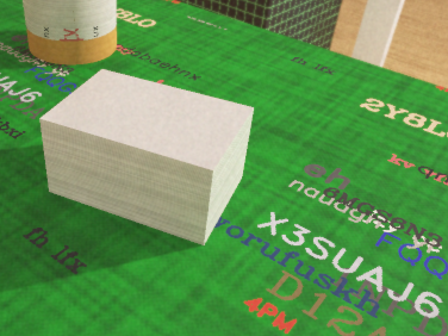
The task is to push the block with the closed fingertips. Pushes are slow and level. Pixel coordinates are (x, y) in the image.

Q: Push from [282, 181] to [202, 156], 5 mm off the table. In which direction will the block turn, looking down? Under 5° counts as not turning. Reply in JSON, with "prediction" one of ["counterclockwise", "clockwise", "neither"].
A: {"prediction": "counterclockwise"}
